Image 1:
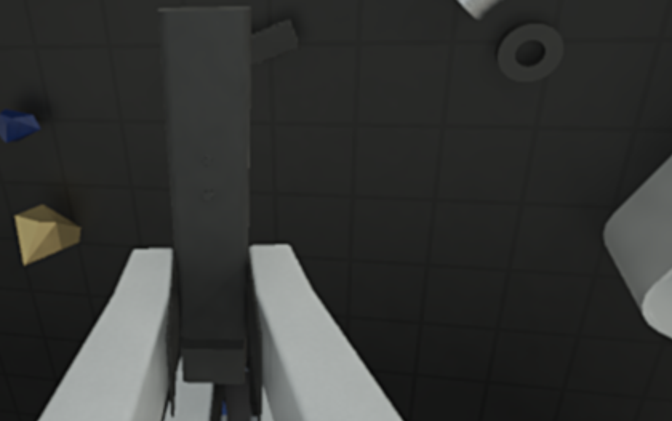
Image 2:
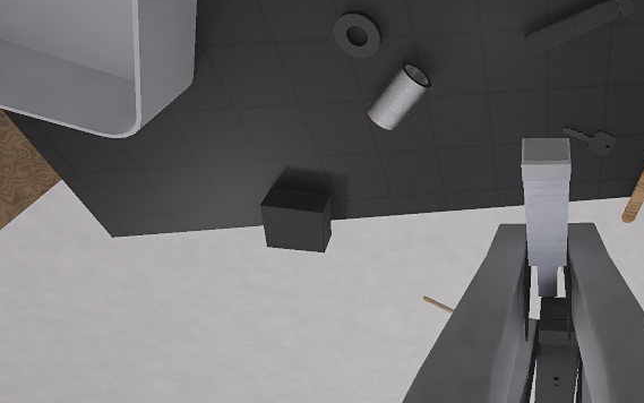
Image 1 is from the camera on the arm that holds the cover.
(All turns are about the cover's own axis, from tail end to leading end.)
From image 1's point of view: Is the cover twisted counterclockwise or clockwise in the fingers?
clockwise
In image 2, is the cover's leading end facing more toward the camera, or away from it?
toward
